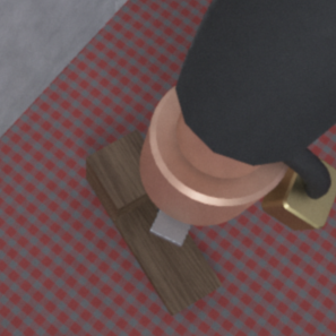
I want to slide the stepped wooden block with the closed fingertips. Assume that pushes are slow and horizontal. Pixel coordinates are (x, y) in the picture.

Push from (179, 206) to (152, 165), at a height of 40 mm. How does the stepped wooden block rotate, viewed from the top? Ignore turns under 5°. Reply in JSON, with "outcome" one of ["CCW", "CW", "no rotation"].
{"outcome": "CCW"}
